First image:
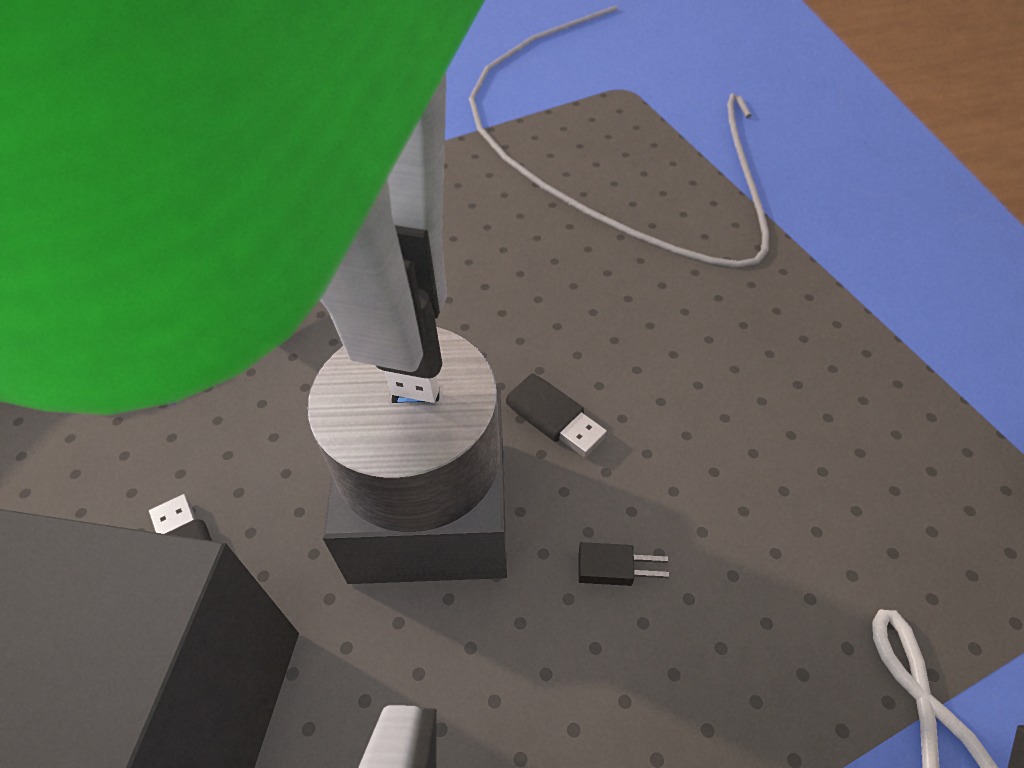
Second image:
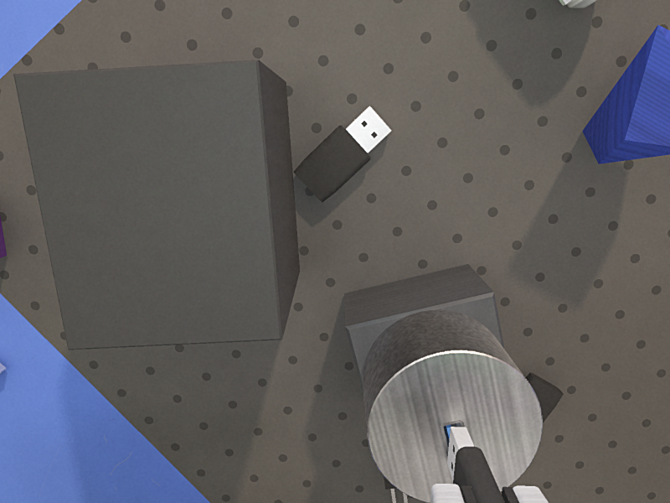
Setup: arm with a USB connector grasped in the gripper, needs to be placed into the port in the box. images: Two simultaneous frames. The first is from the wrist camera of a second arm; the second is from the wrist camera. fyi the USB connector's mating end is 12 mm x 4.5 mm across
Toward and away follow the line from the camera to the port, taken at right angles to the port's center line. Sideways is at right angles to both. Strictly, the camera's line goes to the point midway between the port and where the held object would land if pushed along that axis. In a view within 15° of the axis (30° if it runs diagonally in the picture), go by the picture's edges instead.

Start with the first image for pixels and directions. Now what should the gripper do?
Turn the USB connector 16° counterclockwise, as seen from its tail end. Then push it straight in.
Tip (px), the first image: (415, 392)
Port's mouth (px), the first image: (415, 394)
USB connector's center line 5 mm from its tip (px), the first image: (412, 381)
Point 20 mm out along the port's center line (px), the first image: (405, 346)
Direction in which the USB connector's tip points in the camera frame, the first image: [0.02, 0.59, 0.80]
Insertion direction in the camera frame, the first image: [0.02, 0.59, 0.80]
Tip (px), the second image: (456, 445)
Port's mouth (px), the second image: (455, 442)
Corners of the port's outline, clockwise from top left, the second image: (443, 425), (460, 422), (468, 459), (451, 463)
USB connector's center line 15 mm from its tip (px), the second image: (469, 481)
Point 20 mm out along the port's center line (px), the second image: (474, 492)
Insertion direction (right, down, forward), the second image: [0.01, -0.25, 0.97]
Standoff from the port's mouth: 1.1 mm
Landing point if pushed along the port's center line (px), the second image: (455, 443)
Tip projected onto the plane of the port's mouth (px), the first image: (415, 394)

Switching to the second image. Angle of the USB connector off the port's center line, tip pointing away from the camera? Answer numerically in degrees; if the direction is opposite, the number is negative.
0

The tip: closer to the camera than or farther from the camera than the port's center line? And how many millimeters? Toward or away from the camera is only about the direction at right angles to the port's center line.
0.0 mm

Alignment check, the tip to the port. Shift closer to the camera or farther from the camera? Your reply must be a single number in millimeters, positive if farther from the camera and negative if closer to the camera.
0.0
